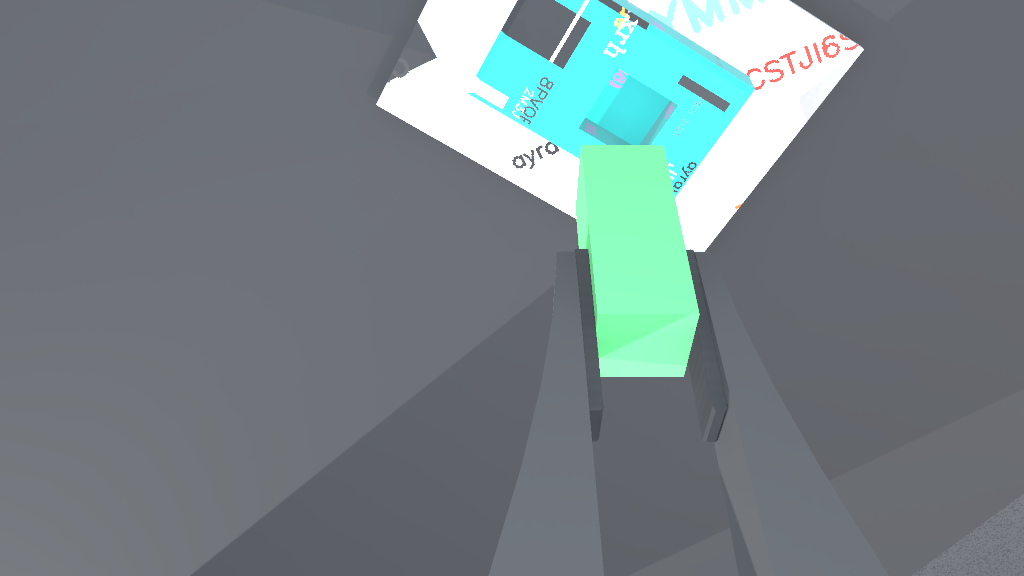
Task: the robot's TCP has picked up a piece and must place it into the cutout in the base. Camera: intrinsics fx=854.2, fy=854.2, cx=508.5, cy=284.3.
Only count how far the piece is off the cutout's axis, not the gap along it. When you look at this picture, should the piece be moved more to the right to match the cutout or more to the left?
right

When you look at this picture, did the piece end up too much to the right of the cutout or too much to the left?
left

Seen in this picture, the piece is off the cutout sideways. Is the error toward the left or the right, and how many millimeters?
Toward the left, 2.2 mm

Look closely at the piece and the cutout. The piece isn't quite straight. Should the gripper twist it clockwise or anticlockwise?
clockwise

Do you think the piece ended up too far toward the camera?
No

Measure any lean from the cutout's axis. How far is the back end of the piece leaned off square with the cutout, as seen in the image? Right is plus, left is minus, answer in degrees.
5°

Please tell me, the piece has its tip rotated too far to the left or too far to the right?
Too far to the left.

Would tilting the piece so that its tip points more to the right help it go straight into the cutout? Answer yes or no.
yes

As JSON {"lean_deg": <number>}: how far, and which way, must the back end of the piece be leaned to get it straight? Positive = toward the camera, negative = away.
{"lean_deg": 17}

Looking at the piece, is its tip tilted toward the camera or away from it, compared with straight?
toward
